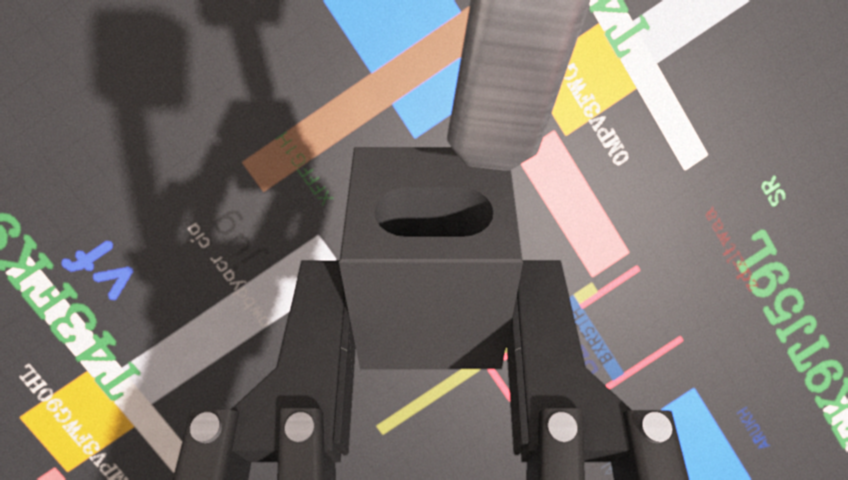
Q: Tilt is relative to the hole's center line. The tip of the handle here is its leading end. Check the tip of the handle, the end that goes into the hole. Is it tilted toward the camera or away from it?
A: Away from it

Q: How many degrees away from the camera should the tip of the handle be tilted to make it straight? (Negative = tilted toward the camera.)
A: -2°

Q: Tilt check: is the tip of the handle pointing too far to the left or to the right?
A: left

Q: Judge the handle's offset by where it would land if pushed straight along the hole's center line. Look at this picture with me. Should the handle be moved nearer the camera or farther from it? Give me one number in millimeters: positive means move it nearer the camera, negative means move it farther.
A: +2.0 mm

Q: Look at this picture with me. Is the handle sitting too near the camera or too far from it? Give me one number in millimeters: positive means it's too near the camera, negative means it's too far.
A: -2.0 mm

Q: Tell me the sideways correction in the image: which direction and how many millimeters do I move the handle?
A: Left, 8.5 mm

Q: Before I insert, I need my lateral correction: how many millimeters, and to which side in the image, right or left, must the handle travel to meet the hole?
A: 8.5 mm, left

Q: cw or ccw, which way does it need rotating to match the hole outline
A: ccw

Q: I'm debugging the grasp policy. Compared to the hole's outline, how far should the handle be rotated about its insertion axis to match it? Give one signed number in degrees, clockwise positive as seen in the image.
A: -3°
